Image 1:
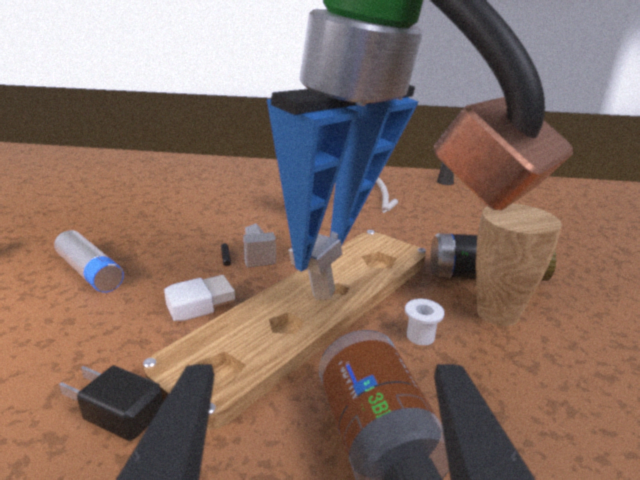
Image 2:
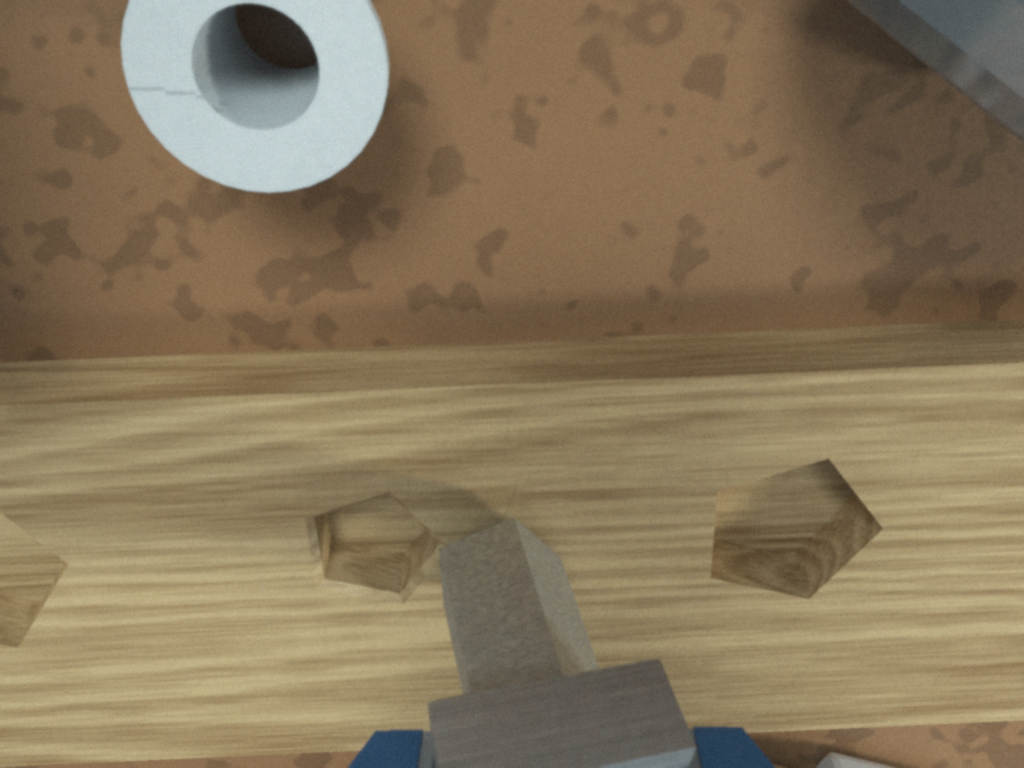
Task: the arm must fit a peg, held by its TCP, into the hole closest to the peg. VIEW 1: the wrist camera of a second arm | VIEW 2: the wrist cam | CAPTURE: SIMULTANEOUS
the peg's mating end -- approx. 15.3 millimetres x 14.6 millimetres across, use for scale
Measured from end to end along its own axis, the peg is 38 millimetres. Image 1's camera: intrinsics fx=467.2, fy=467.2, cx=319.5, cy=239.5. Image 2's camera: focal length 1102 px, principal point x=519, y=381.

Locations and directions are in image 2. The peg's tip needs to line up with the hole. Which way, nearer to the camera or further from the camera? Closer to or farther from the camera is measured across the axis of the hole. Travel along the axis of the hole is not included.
Further
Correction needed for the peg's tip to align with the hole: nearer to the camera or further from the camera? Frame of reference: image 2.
Further
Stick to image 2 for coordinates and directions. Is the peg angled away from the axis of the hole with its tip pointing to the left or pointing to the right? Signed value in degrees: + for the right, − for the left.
-11
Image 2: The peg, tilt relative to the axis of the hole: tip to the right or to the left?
Left
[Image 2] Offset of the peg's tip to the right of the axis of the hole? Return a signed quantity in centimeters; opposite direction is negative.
+1.47
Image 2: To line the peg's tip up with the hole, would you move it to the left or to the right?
Left
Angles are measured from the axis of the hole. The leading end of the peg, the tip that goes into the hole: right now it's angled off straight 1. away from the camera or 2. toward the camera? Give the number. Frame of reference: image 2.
2
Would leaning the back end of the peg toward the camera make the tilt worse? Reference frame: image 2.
No
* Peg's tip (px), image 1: x=323, y=293
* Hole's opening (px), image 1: x=337, y=288
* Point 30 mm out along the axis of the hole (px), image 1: x=339, y=248
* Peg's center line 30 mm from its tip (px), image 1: x=316, y=255
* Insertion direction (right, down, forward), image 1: [-0.03, 0.89, 0.45]
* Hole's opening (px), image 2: x=373, y=551
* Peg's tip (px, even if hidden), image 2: x=494, y=564
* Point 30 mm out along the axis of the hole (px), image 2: x=347, y=748
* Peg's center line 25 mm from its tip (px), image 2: x=541, y=736
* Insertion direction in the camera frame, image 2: [-0.03, -0.52, 0.86]
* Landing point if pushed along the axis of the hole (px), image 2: x=493, y=548
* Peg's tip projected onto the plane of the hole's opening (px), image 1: x=323, y=297
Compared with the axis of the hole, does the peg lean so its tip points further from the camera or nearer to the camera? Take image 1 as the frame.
Further
